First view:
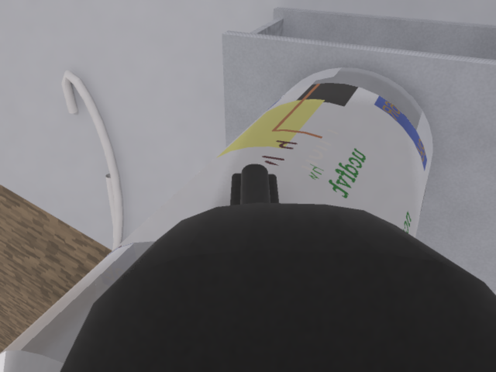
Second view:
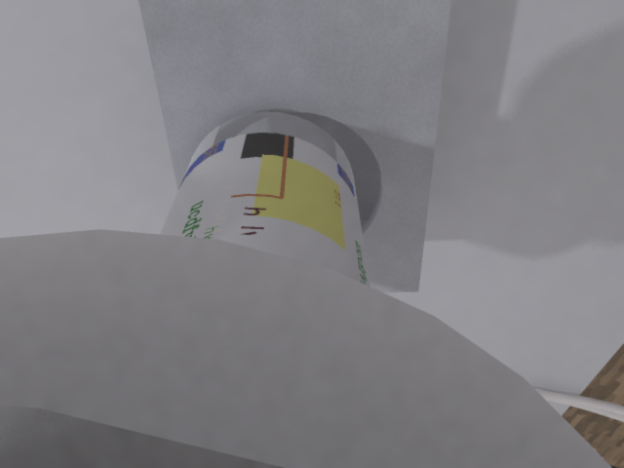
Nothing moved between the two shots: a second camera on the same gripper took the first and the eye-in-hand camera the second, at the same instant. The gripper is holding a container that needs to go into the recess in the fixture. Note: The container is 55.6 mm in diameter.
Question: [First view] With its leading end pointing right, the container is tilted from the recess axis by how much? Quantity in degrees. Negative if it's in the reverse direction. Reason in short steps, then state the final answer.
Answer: Leading end at (346,145)
30 mm back along its center line: (321,188)
If it were straight, that would be at (323,188)
The difference has a component of 2.3 px left
At about 3.43 px/mm, that's 2.3 / 3.43 = 0.7 mm
Its back end leans asin(0.7 / 30) = 1° that way, so its leading end points right
Final answer: +1
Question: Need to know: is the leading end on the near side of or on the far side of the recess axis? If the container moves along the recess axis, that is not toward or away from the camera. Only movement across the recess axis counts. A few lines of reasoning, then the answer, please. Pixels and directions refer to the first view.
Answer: The first view: leading end at (346,145), recess at (336,162)
The second view: leading end at (271,187), recess at (298,192)
Let g be the gap along the axis, d the offset away from the first view's camera, and s the offset to the right in the first view
s ≈ 0.3 mm
In the first view it looks -7.2 mm out along the axis: 0.52 g + 0.85 d = -7.2
In the second view it looks -9.2 mm across the axis (right is positive): 0.98 d + 0.21 s = -9.2
Solving: g = 1.6 mm, d = -9.5 mm
Final answer: Near side
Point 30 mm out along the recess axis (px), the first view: (312,207)
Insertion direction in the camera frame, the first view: [0.41, -0.51, 0.75]
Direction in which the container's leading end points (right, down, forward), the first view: [0.44, -0.51, 0.74]
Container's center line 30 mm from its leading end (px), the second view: (265,240)
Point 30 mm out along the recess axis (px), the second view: (296,242)
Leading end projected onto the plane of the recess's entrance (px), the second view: (272,185)
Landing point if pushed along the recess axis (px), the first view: (348,143)
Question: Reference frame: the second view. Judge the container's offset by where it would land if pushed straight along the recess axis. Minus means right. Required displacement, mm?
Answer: -9.3 mm
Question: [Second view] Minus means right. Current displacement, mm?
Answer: 9.3 mm
